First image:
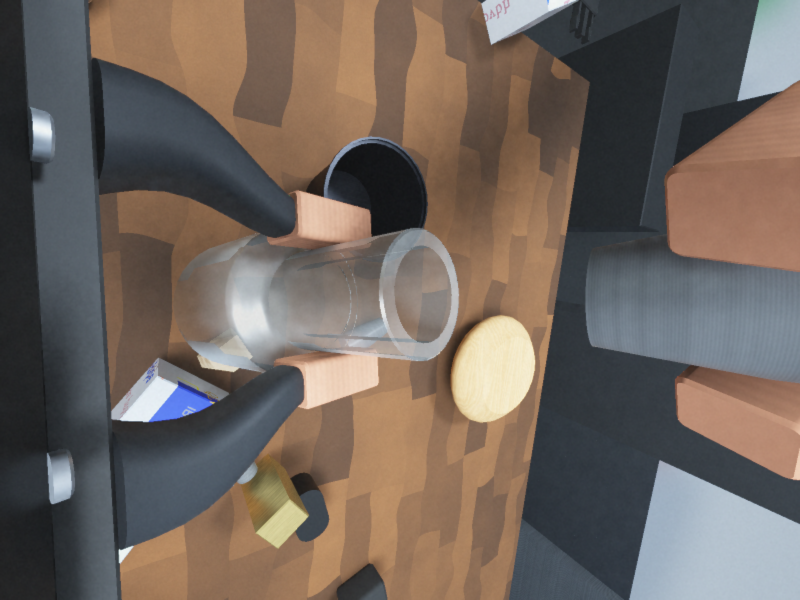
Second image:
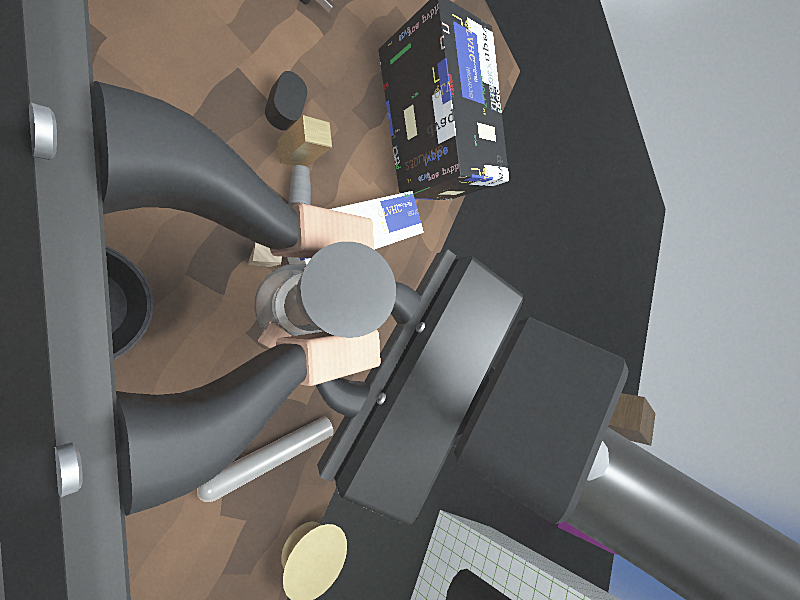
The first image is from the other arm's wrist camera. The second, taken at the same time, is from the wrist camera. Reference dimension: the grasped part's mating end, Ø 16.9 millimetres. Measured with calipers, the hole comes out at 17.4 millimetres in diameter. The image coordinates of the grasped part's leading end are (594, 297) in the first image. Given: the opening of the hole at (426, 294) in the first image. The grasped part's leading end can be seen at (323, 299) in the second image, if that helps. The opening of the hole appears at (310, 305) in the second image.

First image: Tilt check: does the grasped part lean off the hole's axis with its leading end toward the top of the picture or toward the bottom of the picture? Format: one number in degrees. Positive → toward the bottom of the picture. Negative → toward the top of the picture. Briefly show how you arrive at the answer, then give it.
Leading end at (594, 297)
10 mm back along its center line: (694, 297)
If it were straight, that would be at (694, 293)
The difference has a component of 3.3 px toward the bottom of the picture
At about 8.82 px/mm, that's 3.3 / 8.82 = 0.4 mm
Its back end leans asin(0.4 / 10) = 2° that way, so its leading end points toward the top of the picture
Answer: -2
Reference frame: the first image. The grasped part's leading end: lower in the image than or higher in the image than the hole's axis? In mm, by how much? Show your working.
Leading end at (594, 297), hole at (426, 294)
Gap along the axis ≈ 26.3 mm
Pushed straight in, it lands at (429, 302)
Its miss has a component of 8.7 px toward the bottom of the picture
Scale that way ≈ 5.55 px/mm
Offset = 8.7 / 5.55 = 1.6 mm
Answer: 1.6 mm lower
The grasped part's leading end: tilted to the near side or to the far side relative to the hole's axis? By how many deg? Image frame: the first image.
2° to the near side
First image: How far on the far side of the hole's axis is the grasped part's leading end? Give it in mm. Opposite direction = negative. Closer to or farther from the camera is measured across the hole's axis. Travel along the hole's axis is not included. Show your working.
Leading end at (594, 297), hole at (426, 294)
Gap along the axis ≈ 26.3 mm
Pushed straight in, it lands at (429, 302)
Its miss has a component of 3.3 px to the far side
Scale that way ≈ 3.2 px/mm
Offset = 3.3 / 3.2 = 1.0 mm
Answer: 1.0
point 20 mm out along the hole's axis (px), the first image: (541, 288)
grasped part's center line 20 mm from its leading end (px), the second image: (338, 294)
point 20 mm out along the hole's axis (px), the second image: (319, 306)
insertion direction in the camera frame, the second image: [-0.38, 0.00, 0.93]
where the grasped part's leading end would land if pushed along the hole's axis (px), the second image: (310, 300)
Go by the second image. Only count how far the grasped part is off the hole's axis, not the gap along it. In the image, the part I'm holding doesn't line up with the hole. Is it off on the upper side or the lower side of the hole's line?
upper
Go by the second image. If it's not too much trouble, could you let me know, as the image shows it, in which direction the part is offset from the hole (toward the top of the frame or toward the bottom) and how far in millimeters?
Toward the top of the frame, 1.9 mm
